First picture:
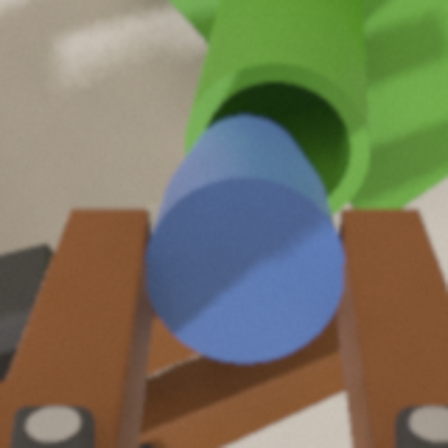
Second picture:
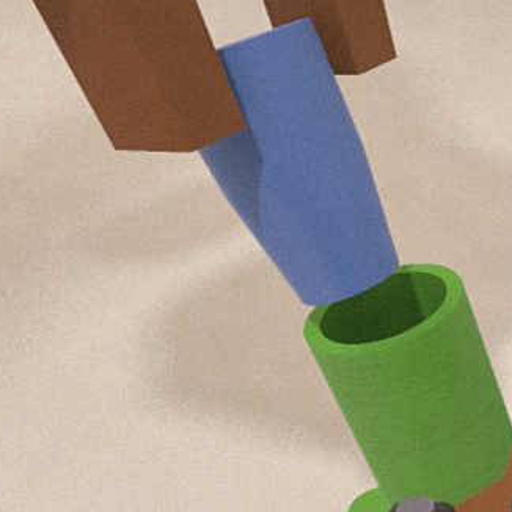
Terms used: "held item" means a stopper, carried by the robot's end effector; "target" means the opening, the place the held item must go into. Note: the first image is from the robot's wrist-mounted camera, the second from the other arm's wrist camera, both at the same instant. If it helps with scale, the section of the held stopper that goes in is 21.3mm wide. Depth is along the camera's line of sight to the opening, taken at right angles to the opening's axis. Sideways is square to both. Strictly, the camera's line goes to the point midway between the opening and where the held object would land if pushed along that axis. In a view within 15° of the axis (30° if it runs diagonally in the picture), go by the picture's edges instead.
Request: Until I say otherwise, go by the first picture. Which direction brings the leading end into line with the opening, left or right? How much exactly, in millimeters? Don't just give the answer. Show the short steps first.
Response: Leading end at (245, 172), opening at (276, 150)
Gap along the axis ≈ 7.7 mm
Pushed straight in, it lands at (248, 149)
Its miss has a component of 28.1 px left
Scale that way ≈ 6.81 px/mm
Offset = 28.1 / 6.81 = 4.1 mm
Final answer: right, 4.1 mm

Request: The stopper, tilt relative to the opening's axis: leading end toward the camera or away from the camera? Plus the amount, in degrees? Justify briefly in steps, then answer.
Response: Leading end at (245, 172)
30 mm back along its center line: (245, 249)
If it were straight, that would be at (228, 284)
The difference has a component of 34.9 px toward the camera
At about 7.19 px/mm, that's 34.9 / 7.19 = 4.9 mm
Its tail end leans asin(4.9 / 30) = 9° that way, so its leading end points away from the camera
Final answer: away, 9 degrees

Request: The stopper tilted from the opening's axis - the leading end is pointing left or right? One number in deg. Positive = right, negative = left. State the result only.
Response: -3
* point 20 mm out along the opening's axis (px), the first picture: (270, 215)
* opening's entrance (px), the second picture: (383, 305)
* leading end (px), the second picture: (350, 280)
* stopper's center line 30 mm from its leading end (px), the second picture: (257, 94)
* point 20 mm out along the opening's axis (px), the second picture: (338, 198)
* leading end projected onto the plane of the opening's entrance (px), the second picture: (368, 319)

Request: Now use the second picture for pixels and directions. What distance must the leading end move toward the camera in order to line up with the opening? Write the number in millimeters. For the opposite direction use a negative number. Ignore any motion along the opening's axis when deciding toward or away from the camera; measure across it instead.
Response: -2.6

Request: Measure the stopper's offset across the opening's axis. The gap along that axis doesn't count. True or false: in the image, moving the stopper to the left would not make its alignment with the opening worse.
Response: False

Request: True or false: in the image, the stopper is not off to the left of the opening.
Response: False
